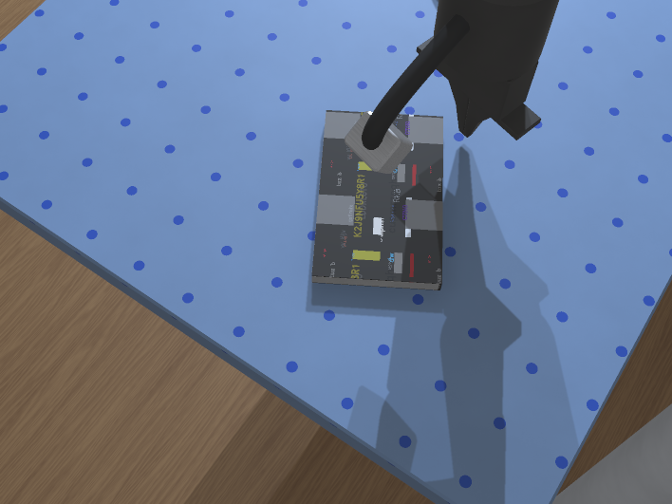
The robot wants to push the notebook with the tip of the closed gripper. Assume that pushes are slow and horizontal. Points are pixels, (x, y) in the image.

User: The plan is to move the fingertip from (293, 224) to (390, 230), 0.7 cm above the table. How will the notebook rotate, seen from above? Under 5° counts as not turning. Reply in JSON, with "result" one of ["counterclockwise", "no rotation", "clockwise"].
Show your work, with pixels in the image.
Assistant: In the image, it goes mostly right.
The center of mass is at (380, 196).
The push's line passes below the center of mass.
Pushing right, below the center of mass, turns it counterclockwise.
Answer: {"result": "counterclockwise"}
